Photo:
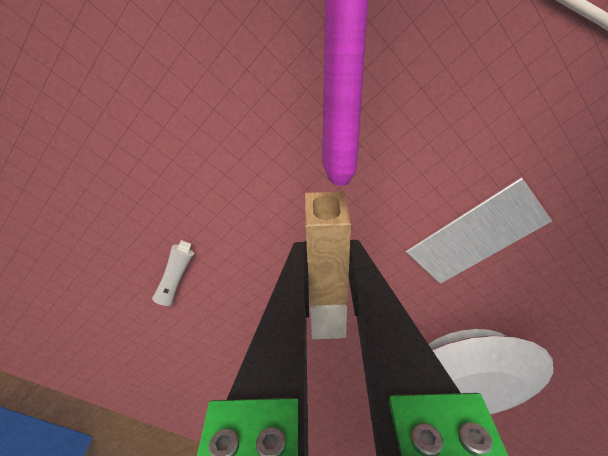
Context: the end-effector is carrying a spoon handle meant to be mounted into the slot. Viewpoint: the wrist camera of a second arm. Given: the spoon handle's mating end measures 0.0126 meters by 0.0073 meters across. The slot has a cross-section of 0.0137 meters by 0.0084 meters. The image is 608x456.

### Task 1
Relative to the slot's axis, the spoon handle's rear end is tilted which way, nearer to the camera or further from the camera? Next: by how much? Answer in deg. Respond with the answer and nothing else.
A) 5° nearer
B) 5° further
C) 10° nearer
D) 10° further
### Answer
D
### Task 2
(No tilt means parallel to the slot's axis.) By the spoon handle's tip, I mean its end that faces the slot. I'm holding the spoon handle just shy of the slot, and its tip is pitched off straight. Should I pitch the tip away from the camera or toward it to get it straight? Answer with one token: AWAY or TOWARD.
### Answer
AWAY
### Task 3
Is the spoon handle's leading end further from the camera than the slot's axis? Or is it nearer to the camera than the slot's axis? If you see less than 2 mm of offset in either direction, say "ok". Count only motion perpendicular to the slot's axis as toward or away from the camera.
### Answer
nearer
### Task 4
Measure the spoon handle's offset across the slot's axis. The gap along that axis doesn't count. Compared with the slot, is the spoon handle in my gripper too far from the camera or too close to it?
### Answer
It's too close to the camera.
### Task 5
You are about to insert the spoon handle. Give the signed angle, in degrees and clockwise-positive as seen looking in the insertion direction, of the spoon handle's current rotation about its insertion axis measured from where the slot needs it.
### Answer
-16°
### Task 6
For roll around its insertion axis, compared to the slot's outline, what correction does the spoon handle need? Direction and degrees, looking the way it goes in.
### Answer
Clockwise 16°
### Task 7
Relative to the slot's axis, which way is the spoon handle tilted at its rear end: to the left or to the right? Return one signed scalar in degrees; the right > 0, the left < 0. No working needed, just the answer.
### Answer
2
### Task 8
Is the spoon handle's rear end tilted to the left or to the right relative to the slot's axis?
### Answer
right
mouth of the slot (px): (326, 206)
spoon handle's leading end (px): (338, 180)
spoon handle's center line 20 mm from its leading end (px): (341, 103)
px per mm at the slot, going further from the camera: 1.8
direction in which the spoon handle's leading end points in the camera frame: [0.01, 0.89, 0.46]
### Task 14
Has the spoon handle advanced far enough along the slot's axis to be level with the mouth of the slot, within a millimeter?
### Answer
no
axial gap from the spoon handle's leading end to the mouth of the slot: 13.9 mm
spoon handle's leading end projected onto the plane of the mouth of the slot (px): (337, 221)
